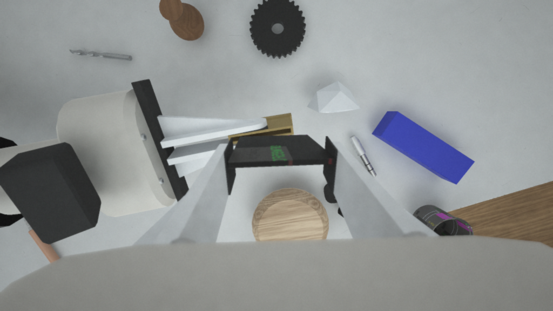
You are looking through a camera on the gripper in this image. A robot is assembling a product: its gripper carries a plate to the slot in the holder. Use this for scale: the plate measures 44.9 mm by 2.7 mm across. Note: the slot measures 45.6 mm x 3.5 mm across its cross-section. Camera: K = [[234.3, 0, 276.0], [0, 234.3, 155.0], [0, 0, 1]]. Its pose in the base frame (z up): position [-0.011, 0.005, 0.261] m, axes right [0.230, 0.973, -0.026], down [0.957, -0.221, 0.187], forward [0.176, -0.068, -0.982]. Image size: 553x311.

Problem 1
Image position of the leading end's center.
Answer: (273, 137)

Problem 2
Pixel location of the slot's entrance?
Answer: (260, 135)

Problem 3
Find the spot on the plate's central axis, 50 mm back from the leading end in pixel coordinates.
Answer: (280, 156)

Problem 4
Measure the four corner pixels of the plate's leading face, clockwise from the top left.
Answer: (240, 136), (307, 134), (307, 138), (240, 140)

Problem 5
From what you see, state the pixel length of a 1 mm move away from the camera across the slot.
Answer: 1.3

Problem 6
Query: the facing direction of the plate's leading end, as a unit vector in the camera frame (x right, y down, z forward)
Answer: [-0.07, -0.25, 0.97]

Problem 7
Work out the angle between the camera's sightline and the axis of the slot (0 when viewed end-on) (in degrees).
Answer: 18.8 degrees

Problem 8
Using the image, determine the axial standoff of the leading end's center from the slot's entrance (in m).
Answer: 0.0196 m

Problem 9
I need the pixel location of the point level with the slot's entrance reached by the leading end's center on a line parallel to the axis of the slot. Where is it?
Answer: (273, 128)

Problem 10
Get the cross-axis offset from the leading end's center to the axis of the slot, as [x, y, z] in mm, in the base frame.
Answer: [2.5, -10.4, -0.6]

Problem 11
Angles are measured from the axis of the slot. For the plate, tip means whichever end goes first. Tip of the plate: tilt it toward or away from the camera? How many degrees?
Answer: Toward, 9.3°

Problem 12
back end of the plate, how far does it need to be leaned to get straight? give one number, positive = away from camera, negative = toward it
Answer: +9.3°

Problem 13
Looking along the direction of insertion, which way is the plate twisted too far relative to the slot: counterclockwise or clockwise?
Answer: clockwise

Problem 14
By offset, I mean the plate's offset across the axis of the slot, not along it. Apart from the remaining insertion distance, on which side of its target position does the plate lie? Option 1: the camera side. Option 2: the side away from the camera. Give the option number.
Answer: 1

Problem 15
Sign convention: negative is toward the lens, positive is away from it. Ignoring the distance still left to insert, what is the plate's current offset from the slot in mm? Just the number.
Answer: -5.3

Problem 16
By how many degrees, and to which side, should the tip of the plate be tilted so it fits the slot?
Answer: 2.0° to the right

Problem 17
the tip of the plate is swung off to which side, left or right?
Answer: left

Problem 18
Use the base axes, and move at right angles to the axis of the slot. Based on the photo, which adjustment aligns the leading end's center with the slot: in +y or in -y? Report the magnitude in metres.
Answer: -y, 0.0104 m

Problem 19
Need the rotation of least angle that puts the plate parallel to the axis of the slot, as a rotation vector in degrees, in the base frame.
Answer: [4, 8, -1]
